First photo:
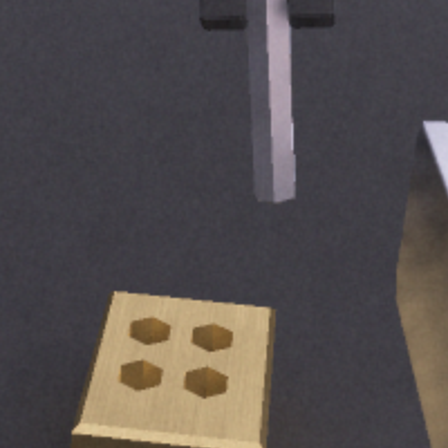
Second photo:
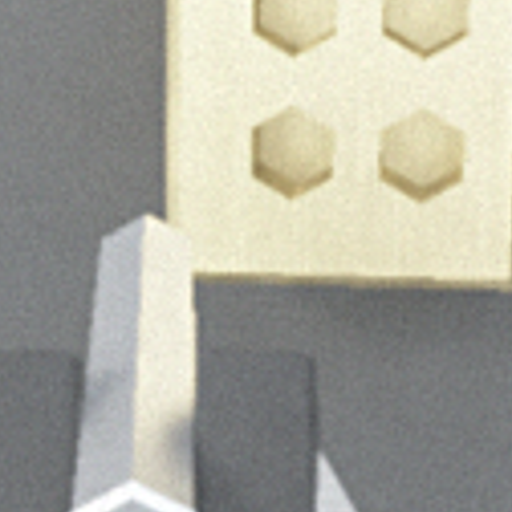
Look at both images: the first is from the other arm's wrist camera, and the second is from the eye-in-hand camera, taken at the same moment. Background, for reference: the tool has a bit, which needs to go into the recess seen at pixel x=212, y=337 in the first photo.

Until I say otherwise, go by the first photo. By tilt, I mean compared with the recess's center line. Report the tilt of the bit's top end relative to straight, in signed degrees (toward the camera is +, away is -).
-7°
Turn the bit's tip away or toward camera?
away
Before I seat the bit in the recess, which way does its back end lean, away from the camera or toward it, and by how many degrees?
Away from the camera, by 7 degrees.
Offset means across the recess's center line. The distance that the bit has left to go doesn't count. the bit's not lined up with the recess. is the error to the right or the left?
to the right
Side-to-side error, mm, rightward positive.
8.8 mm
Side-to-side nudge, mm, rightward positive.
-8.8 mm
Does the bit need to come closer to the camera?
Yes.
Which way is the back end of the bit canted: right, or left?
It's canted left.
